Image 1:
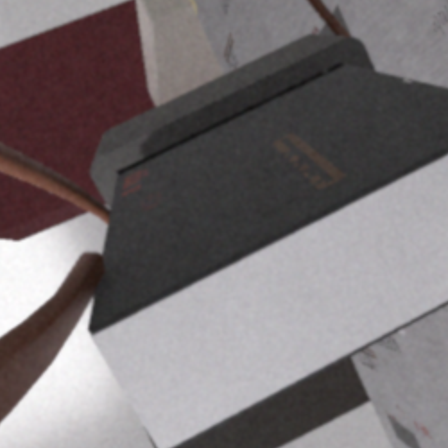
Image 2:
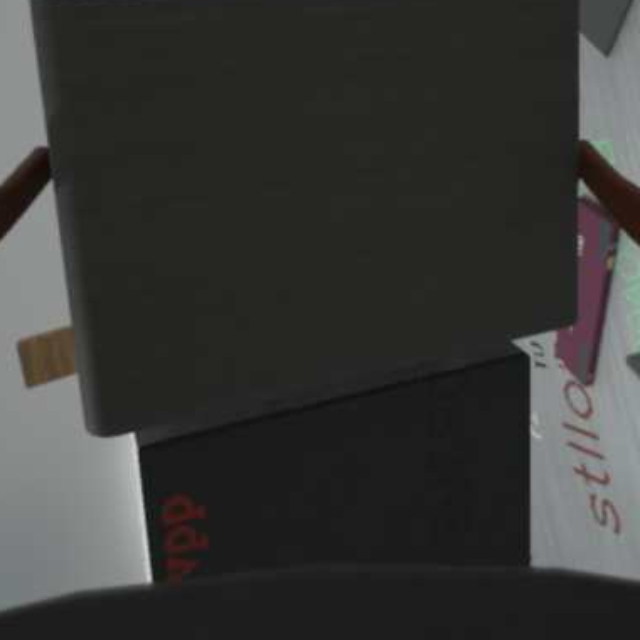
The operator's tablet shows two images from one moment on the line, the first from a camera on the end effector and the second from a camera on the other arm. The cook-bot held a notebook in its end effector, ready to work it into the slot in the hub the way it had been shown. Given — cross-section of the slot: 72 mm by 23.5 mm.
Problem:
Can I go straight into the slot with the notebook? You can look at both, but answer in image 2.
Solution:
Yes. It's lined up and straight, so slide it straight in.
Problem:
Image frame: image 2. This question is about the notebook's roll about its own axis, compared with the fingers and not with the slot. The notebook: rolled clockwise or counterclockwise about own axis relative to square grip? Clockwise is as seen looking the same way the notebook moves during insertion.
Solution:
counterclockwise
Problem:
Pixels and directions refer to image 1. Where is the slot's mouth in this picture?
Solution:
(249, 151)
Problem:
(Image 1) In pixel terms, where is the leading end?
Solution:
(251, 155)
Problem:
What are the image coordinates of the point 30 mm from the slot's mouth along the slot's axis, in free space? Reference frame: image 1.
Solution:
(262, 168)
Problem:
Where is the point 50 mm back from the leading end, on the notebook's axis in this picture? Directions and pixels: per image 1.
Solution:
(277, 188)
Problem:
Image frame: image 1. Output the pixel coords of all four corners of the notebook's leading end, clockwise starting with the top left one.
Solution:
(119, 177), (346, 66), (376, 134), (156, 244)
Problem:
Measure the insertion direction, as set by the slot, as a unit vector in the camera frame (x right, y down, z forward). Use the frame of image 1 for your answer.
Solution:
[-0.24, -0.22, 0.95]
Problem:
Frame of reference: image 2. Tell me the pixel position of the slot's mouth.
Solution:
(328, 334)
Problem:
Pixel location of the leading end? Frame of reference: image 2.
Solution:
(330, 367)
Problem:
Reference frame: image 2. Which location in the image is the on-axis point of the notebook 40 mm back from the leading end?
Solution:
(341, 557)
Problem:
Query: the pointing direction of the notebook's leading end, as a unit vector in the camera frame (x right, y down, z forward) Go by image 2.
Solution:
[-0.04, -0.98, -0.20]
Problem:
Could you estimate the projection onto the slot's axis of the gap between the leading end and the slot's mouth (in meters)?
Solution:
0.007 m
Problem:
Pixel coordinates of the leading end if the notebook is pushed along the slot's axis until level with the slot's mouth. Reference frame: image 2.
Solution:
(328, 334)
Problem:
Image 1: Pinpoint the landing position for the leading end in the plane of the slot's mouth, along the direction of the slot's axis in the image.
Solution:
(249, 151)
